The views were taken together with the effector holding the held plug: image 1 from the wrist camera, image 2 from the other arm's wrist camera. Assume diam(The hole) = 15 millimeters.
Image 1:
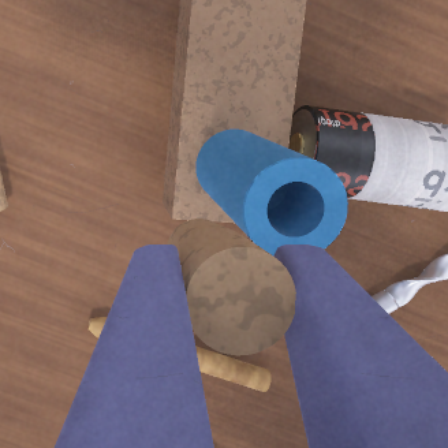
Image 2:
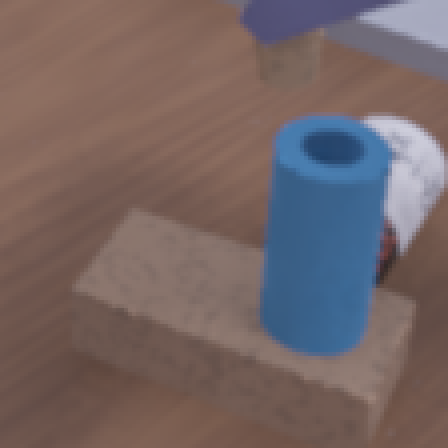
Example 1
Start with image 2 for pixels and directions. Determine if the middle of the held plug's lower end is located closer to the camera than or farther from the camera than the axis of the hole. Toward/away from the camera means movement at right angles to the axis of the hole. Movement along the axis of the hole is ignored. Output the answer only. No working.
Closer
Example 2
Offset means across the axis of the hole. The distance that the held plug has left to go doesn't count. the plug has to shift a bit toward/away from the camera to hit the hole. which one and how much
away, 33.0 mm
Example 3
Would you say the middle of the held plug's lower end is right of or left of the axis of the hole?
Left
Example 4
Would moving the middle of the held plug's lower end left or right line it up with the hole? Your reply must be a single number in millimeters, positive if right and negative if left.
11.3
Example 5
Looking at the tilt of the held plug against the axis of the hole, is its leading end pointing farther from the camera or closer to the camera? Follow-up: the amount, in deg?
1° closer
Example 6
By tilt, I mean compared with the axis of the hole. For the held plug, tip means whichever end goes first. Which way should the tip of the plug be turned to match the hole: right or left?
Left
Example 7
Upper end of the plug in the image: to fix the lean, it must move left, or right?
right
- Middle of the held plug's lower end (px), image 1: (198, 249)
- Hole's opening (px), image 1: (295, 209)
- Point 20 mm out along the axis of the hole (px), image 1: (331, 234)
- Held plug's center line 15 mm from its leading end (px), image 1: (220, 276)
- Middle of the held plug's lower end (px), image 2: (287, 75)
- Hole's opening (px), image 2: (333, 147)
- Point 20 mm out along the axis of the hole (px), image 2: (341, 80)
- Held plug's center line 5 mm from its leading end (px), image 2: (287, 54)
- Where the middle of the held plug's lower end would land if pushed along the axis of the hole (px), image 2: (273, 228)
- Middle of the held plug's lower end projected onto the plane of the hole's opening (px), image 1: (163, 193)
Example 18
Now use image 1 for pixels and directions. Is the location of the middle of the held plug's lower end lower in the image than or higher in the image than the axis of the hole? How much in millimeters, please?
4.4 mm higher
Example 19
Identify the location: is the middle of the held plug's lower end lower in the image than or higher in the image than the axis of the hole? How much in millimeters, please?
4.4 mm higher
